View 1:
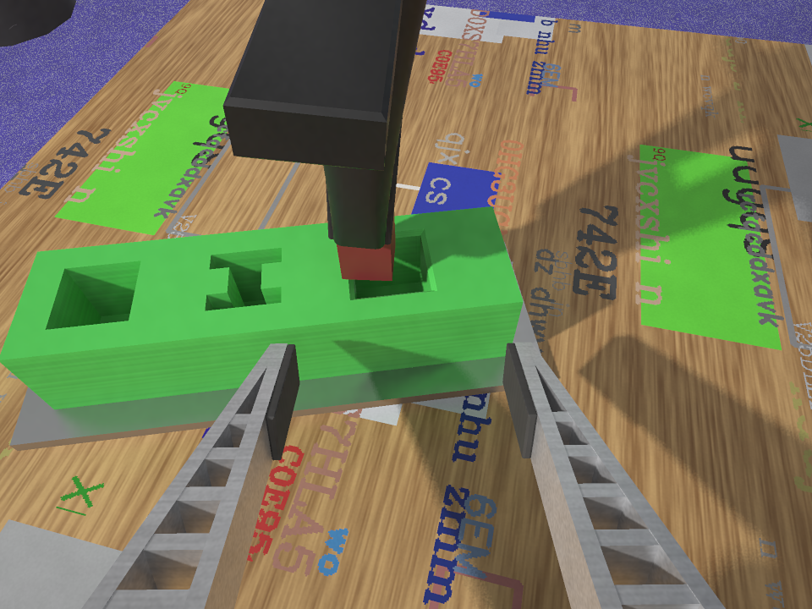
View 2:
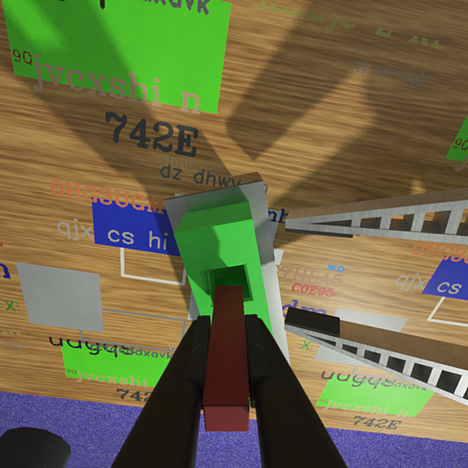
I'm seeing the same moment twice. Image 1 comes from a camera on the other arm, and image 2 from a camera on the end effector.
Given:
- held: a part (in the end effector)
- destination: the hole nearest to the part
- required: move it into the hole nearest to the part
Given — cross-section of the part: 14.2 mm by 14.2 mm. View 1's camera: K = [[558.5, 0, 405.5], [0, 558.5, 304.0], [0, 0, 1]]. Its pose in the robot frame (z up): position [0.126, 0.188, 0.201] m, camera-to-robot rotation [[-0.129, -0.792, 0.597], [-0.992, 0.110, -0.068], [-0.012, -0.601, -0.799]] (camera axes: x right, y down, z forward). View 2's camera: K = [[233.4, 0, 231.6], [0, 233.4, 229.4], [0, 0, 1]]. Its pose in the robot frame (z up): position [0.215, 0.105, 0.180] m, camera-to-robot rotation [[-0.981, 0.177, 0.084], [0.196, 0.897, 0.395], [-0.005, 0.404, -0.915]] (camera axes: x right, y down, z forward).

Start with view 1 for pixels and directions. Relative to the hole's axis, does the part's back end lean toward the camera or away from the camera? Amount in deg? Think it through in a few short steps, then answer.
Tip at [369, 262]
10 mm back along its center line: [367, 238]
If it were straight, that would be at [367, 238]
The difference has a component of 0.0 px toward the camera
At about 2.64 px/mm, that's 0.0 / 2.64 = 0.0 mm
Its back end leans asin(0.0 / 10) = 0° that way
Answer: 0°
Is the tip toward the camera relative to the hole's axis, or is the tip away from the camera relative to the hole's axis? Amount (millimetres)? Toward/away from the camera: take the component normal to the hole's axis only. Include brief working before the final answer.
View 1: tip at [369, 262], hole at [389, 262]
View 2: tip at [229, 295], hole at [227, 286]
Let g be the gap along the axis, d the offset away from view 1's camera, and s the offset to the right in view 1
s ≈ -5.7 mm
In view 1 it looks 0.4 mm out along the axis: 0.66 g + 0.75 d + 0.02 s = 0.4
In view 2 it looks 1.4 mm across the axis (right is positive): -0.98 d - 0.19 s = 1.4
Solving: g = 1.1 mm, d = -0.3 mm
Answer: toward, 0.3 mm
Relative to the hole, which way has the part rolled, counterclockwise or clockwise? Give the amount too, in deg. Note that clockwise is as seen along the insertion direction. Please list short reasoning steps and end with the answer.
Across its tip, its midline runs from [347, 261] to [392, 263]
Matched to the hole, that would run from [347, 264] to [391, 260]
So it's rolled about 11° clockwise
Answer: clockwise, 11°
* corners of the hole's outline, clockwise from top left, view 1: [349, 239], [420, 232], [431, 287], [354, 295]
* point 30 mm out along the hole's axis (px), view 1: [384, 183]
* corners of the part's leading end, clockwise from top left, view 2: [216, 286], [241, 285], [241, 305], [217, 305]
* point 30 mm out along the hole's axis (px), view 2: [225, 331]
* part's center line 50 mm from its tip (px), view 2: [227, 393]
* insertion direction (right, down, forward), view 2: [0.01, -0.40, 0.91]
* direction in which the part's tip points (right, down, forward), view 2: [0.01, -0.40, 0.91]
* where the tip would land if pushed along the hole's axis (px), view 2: [229, 294]
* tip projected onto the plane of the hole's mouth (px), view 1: [369, 264]
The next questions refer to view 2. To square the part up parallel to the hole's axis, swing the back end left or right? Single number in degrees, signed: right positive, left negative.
0
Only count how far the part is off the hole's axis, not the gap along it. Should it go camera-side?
Yes.
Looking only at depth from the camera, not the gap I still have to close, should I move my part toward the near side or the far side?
Toward the near side.
